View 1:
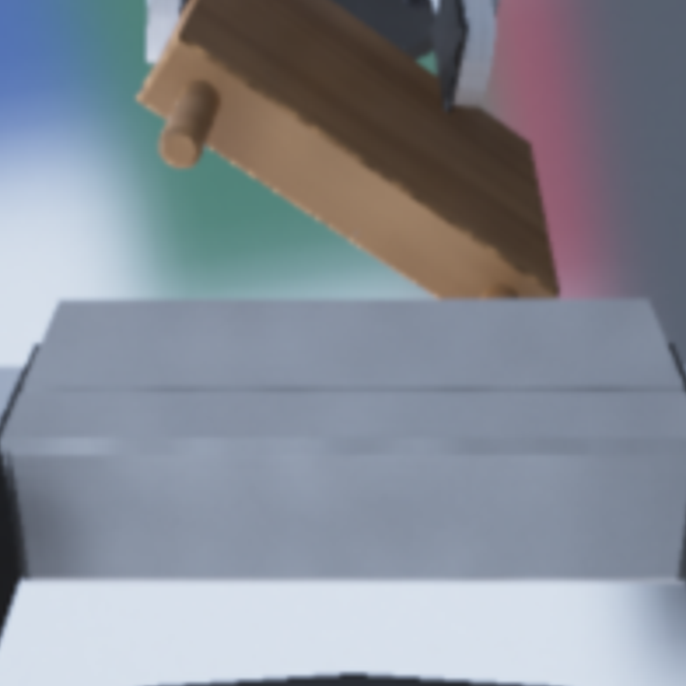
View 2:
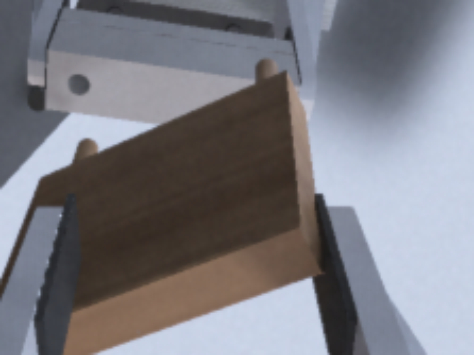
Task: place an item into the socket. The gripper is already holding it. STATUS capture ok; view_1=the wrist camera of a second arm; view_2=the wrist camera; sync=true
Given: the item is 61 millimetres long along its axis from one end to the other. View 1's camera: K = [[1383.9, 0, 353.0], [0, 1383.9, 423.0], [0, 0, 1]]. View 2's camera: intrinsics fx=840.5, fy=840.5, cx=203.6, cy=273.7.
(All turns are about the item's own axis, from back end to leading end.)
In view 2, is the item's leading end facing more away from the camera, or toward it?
away
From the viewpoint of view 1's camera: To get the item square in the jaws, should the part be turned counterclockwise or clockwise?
counterclockwise
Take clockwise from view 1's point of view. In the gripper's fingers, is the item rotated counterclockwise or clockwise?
clockwise
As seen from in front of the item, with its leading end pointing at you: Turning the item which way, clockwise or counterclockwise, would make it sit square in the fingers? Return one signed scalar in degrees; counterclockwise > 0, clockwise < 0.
27
